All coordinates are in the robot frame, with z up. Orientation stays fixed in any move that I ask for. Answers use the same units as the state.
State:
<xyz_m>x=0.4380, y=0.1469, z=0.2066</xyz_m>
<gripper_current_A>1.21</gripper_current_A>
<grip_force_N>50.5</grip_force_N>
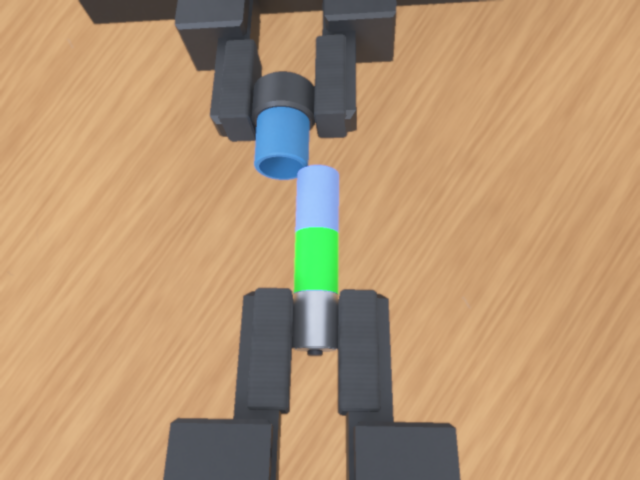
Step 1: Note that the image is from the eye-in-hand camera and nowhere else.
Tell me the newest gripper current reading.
1.21 A
